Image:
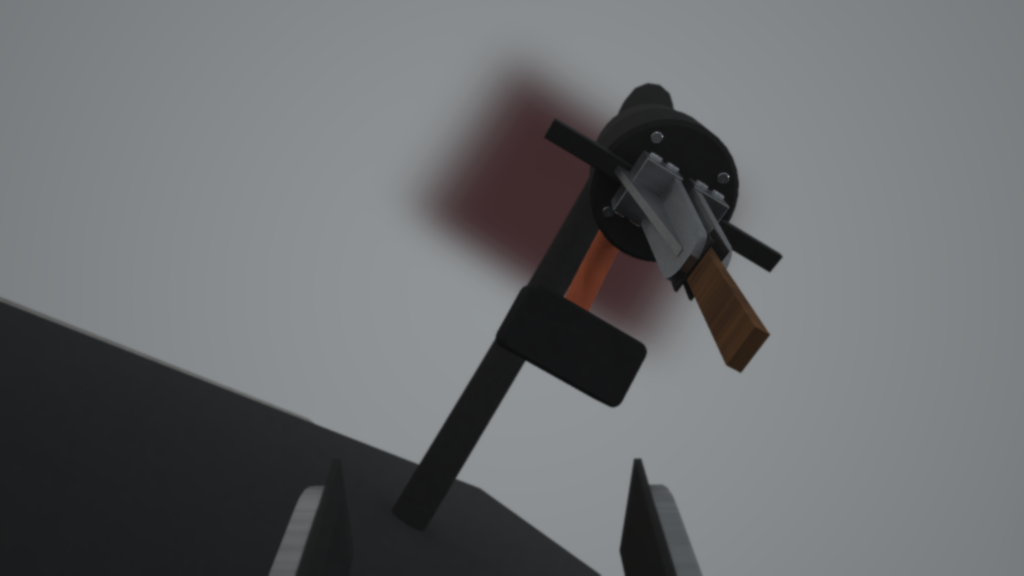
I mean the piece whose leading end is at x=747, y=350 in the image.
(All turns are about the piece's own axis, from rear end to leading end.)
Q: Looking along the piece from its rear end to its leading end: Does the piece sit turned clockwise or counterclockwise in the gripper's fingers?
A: Clockwise

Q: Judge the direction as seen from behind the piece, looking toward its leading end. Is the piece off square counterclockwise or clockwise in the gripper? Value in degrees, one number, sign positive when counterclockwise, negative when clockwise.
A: -2.5

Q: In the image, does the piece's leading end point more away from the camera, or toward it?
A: Toward
